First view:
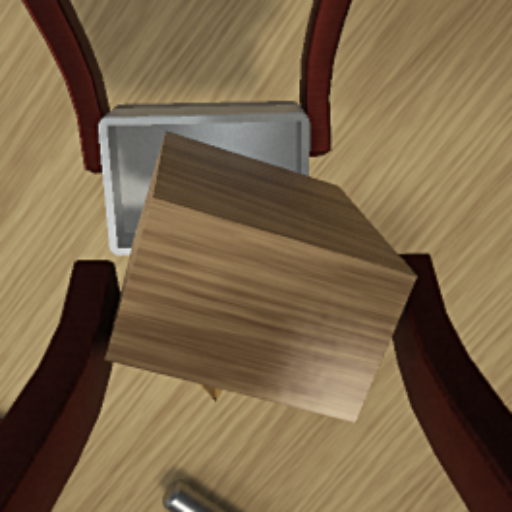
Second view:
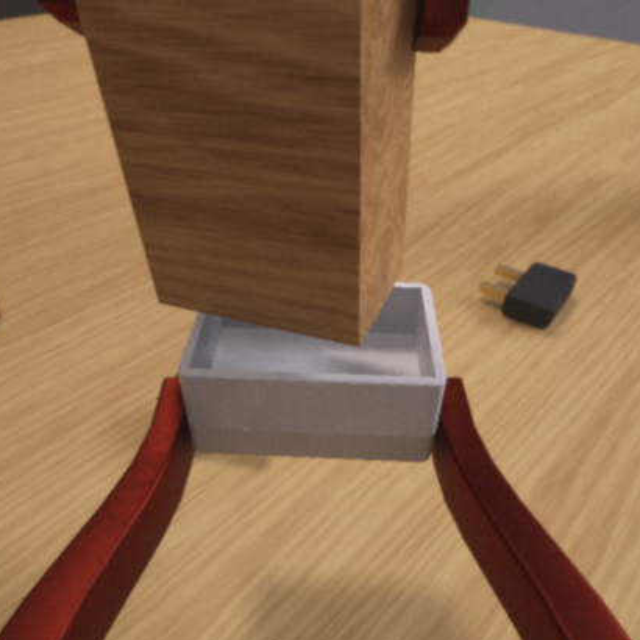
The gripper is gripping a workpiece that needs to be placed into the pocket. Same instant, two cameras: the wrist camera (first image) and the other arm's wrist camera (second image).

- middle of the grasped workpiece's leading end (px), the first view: [236, 212]
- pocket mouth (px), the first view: [207, 186]
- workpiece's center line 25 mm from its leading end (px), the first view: [242, 239]
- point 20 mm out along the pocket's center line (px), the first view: [205, 205]
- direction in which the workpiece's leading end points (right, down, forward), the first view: [-0.10, -0.32, 0.94]
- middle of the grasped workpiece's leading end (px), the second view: [283, 286]
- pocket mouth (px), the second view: [315, 324]
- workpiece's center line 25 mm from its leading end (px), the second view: [273, 188]
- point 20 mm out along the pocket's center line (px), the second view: [315, 250]
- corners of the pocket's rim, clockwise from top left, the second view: [217, 281], [421, 287], [435, 377], [187, 368]
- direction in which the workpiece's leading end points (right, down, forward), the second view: [0.05, 0.74, 0.67]
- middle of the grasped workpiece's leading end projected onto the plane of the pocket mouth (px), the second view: [284, 308]
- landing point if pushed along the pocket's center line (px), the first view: [236, 206]

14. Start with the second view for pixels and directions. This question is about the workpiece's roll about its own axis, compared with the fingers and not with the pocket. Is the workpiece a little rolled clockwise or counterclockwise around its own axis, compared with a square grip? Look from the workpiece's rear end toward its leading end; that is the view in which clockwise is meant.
clockwise

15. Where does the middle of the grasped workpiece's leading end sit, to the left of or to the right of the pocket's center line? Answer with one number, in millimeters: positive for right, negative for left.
-7.6

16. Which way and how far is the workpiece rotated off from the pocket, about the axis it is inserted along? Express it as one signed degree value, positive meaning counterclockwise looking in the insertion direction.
-20°

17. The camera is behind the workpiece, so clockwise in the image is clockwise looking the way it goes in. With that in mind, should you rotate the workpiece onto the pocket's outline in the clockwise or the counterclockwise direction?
Rotate it in the counterclockwise direction.

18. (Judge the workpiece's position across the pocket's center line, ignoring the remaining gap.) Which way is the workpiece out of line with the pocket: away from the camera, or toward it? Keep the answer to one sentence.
It is out of line away from the camera.

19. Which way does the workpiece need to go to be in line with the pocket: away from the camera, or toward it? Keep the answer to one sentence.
It needs to go toward the camera.

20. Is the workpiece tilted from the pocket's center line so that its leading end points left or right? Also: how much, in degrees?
3 degrees right
